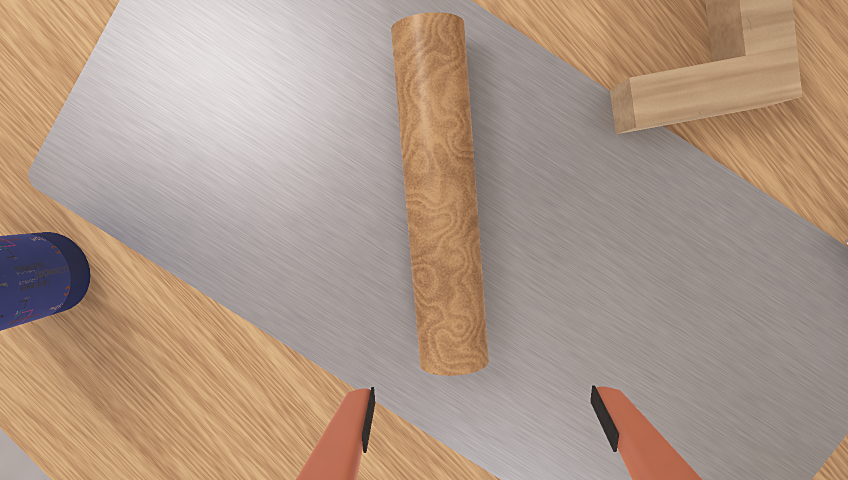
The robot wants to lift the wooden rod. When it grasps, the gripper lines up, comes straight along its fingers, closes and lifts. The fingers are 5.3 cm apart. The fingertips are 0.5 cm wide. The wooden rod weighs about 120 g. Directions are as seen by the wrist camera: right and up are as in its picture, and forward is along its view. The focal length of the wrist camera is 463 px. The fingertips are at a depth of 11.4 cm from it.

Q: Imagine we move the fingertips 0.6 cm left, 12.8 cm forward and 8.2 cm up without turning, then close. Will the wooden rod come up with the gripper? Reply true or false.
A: true

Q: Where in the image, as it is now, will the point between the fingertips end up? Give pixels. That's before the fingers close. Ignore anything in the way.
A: (439, 155)

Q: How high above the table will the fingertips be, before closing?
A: 2.3 cm

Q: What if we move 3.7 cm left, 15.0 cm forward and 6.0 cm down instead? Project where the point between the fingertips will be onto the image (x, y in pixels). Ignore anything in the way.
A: (385, 410)

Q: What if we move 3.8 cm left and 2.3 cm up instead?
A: (327, 299)

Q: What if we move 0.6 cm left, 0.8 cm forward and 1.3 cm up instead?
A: (453, 335)

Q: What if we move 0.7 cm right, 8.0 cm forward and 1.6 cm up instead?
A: (475, 292)

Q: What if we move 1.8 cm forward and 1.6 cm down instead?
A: (474, 429)

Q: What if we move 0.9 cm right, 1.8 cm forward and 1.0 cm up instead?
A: (505, 337)

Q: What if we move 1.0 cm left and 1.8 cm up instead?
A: (440, 321)
